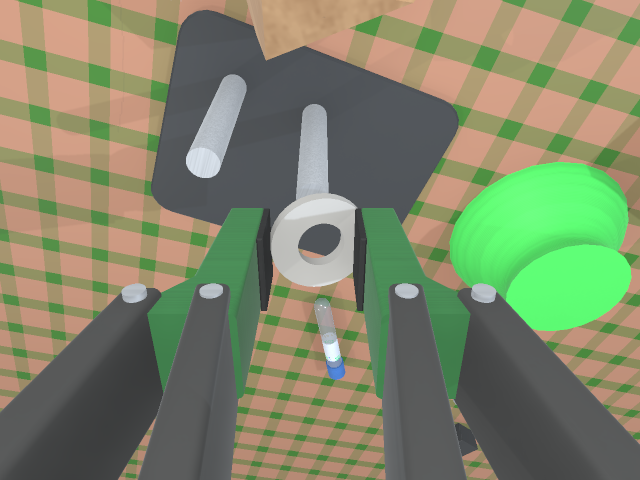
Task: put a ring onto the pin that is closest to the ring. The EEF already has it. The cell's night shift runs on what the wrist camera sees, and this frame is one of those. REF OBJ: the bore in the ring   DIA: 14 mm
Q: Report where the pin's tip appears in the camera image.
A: (312, 197)
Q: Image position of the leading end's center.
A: (318, 238)
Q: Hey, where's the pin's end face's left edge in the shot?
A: (296, 197)
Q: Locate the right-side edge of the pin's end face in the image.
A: (328, 198)
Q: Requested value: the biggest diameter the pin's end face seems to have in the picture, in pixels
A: 33
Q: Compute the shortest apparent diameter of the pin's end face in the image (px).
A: 27
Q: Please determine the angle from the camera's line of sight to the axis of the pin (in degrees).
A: 33
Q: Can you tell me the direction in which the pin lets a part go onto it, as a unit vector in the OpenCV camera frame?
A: [0.00, -0.62, 0.79]
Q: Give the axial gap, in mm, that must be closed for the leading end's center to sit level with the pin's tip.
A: 6.4 mm
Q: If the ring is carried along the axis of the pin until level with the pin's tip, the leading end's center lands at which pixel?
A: (318, 225)
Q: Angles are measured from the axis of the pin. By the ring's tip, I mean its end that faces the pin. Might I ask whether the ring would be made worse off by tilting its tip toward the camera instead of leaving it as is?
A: No
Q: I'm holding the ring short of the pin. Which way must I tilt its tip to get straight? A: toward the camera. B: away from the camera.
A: A
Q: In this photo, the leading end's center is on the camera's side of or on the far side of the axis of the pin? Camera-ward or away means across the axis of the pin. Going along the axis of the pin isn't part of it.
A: far side
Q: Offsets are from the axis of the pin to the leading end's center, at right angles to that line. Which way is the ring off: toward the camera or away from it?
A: Away from the camera, 10.3 mm.
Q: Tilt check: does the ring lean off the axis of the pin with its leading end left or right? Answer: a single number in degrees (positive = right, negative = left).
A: -13
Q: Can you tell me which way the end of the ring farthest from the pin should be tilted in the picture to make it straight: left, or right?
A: Left
